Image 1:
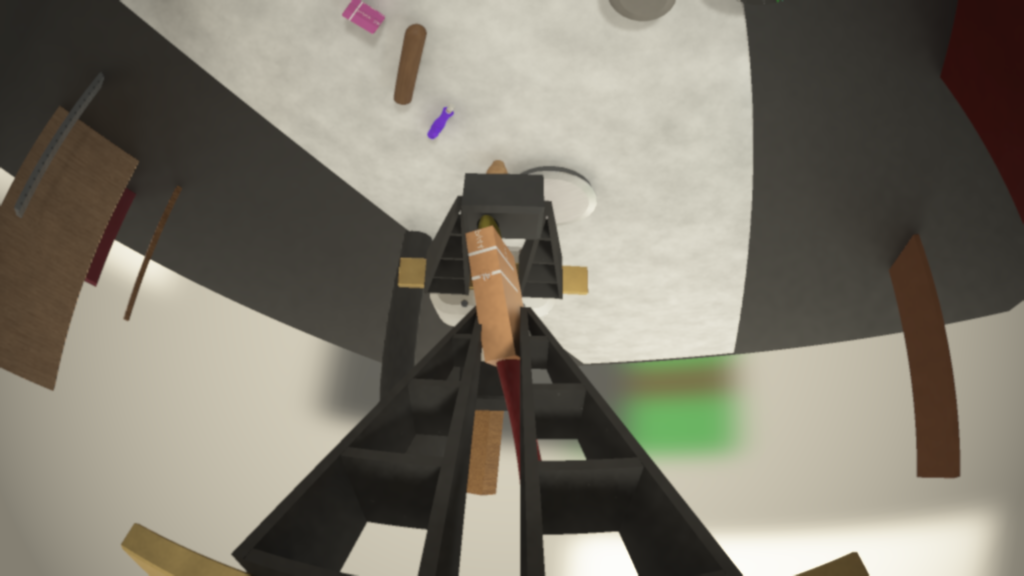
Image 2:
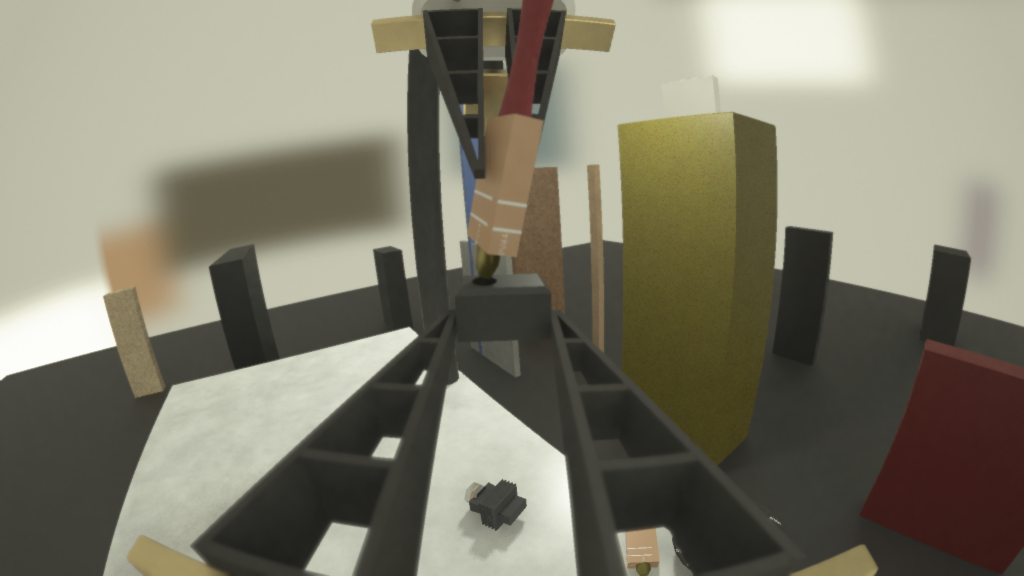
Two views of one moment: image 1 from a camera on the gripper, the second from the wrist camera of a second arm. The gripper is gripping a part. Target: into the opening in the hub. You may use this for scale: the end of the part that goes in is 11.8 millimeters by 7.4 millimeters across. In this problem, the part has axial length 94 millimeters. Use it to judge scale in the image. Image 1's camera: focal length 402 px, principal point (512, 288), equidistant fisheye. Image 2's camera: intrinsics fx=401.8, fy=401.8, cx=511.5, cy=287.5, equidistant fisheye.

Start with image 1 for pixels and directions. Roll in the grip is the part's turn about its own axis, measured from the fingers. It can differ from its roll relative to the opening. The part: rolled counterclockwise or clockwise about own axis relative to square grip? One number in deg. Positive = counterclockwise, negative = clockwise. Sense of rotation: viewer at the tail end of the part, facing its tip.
16

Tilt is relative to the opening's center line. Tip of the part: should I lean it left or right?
Right.

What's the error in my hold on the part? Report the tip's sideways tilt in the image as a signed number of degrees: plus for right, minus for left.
-11°

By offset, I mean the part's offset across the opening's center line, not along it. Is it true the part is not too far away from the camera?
Yes

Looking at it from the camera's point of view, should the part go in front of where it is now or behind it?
behind

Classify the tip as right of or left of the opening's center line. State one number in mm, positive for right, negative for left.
0

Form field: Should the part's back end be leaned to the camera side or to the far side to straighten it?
The back end should be leaned 2° to the camera side.

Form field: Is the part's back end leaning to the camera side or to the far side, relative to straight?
The back end leans 2° to the far side.

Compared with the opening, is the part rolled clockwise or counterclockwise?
Counterclockwise
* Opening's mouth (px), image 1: (487, 226)
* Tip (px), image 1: (487, 220)
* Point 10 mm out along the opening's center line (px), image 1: (486, 250)
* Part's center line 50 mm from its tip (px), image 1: (512, 363)
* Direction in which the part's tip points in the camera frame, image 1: [-0.17, -0.92, 0.35]
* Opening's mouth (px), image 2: (484, 281)
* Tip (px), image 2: (484, 275)
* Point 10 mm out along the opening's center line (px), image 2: (483, 249)
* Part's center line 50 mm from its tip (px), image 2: (513, 119)
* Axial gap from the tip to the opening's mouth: 1 mm
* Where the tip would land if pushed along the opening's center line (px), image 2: (484, 277)
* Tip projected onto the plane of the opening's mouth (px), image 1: (487, 218)

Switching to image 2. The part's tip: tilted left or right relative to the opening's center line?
Left

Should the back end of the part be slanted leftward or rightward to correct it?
It should be slanted leftward.
